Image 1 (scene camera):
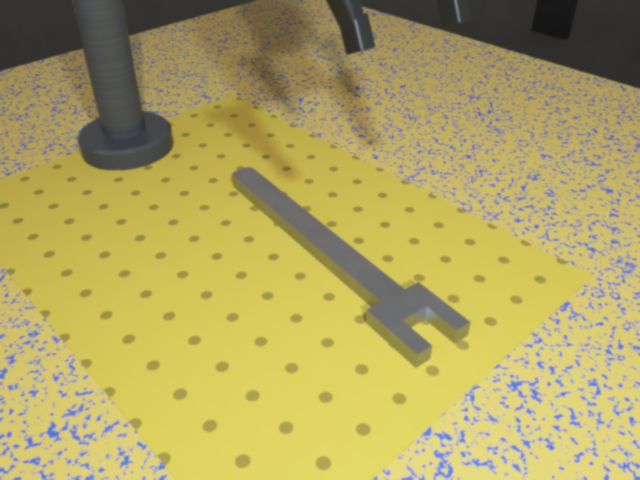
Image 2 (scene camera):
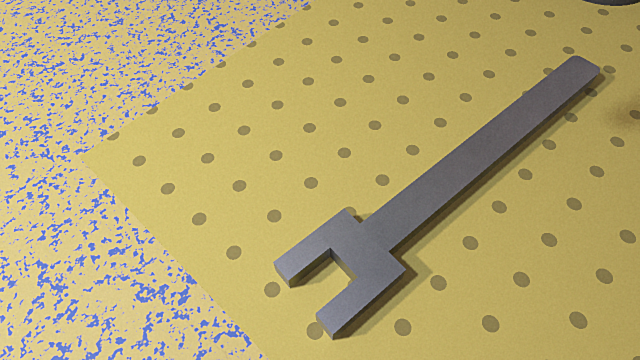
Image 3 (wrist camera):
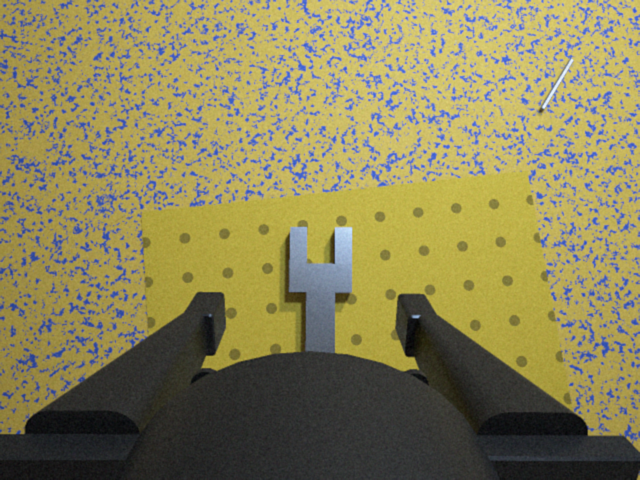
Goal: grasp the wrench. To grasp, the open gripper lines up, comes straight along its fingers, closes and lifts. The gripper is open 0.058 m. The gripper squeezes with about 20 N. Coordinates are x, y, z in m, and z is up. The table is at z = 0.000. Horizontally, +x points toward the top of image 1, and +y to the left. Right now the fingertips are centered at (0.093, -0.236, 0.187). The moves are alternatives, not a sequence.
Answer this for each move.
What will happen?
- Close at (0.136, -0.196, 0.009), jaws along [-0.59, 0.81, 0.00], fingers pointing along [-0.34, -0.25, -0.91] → It's held firmly, and lifts cleanly.
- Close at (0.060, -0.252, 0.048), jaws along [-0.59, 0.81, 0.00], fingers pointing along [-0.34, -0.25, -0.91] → The fingers miss it, and close on air.
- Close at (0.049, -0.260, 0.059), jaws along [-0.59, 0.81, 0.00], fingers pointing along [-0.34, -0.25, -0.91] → The fingers miss it, and close on air.
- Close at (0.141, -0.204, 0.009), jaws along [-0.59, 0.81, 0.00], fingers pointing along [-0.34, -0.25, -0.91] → It's held firmly, and lifts cleanly.
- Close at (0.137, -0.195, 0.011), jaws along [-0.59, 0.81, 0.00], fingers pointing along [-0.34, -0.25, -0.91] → It's held firmly, and lifts cleanly.
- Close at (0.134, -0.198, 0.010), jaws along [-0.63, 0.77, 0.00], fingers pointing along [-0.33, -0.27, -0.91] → It's held firmly, and lifts cleanly.
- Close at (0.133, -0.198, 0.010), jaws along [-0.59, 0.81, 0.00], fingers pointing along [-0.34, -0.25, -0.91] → It's held firmly, and lifts cleanly.
